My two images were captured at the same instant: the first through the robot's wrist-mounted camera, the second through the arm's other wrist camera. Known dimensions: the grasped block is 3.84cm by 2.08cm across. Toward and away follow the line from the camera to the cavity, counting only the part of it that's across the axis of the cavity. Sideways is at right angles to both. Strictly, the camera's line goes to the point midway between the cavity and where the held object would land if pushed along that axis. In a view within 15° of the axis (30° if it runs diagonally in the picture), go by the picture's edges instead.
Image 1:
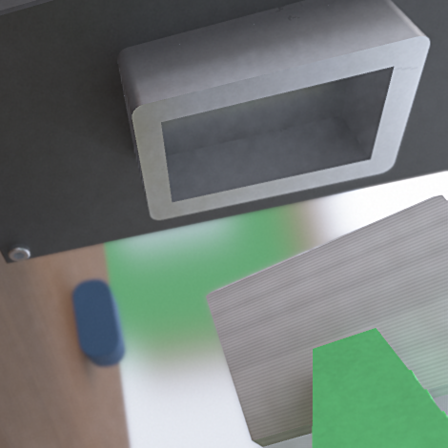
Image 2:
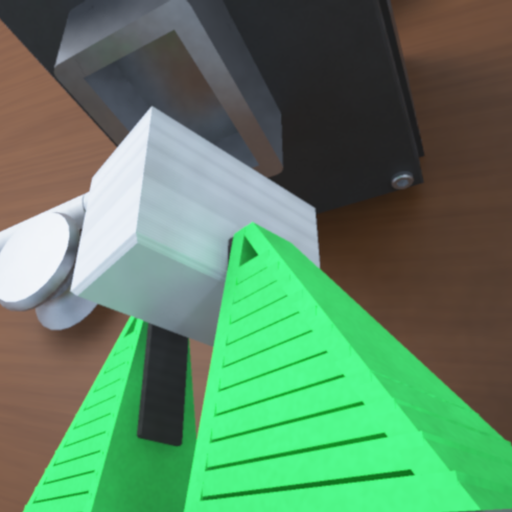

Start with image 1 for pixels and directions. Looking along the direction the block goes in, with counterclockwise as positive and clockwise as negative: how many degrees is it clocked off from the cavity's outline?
23°
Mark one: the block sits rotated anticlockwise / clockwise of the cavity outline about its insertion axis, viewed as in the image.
anticlockwise
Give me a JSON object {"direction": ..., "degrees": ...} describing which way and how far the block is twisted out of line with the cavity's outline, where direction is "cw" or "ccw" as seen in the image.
{"direction": "ccw", "degrees": 23}
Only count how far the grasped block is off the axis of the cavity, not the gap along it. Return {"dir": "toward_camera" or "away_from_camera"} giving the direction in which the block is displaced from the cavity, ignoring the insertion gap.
{"dir": "away_from_camera"}
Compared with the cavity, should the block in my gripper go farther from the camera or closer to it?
It should go closer to the camera.
